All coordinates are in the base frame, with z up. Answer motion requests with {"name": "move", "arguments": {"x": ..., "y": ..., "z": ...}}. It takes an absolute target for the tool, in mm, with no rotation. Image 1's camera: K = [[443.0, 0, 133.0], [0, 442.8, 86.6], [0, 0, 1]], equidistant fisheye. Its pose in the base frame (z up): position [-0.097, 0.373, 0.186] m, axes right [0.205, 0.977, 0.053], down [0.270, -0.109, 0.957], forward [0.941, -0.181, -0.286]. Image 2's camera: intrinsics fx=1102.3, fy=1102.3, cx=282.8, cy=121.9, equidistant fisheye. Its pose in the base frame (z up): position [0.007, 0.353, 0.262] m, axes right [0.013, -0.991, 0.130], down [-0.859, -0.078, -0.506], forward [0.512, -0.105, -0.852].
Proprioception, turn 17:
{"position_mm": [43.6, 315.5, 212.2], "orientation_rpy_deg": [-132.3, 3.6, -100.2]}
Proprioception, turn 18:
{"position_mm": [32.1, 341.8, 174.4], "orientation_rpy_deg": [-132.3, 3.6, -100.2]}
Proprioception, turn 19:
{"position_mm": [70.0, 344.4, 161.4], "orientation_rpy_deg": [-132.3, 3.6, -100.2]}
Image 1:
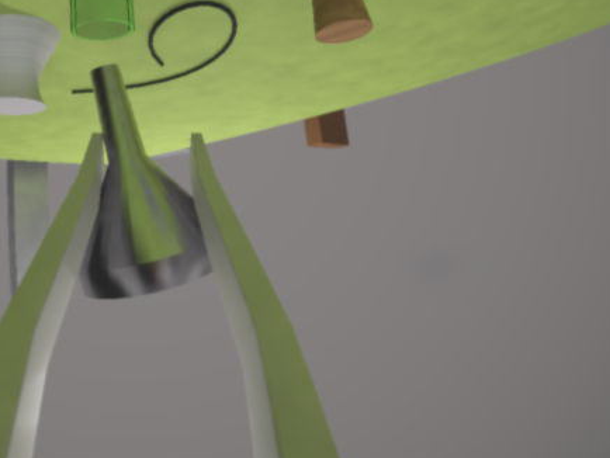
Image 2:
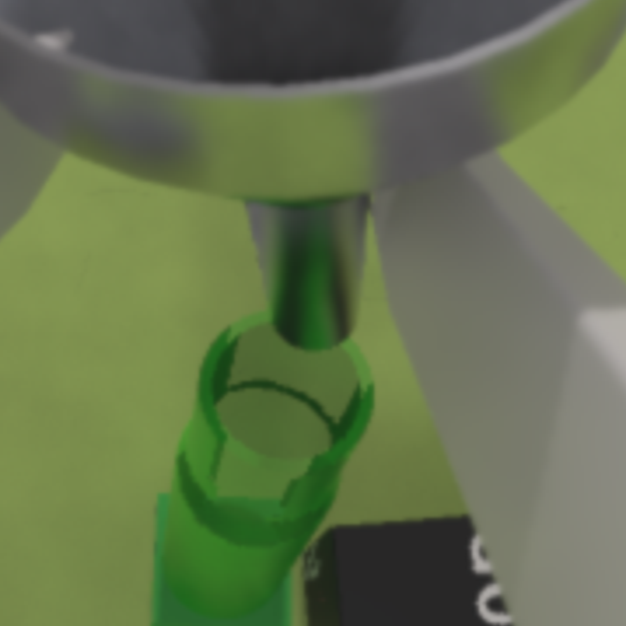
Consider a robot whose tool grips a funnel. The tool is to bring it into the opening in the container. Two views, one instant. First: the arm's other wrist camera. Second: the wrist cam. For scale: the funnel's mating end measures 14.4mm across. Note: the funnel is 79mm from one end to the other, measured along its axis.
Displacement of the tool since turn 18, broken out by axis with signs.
[37.9, 2.6, -13.0]
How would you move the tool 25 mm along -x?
{"name": "move", "arguments": {"x": 45.0, "y": 344.4, "z": 161.4}}
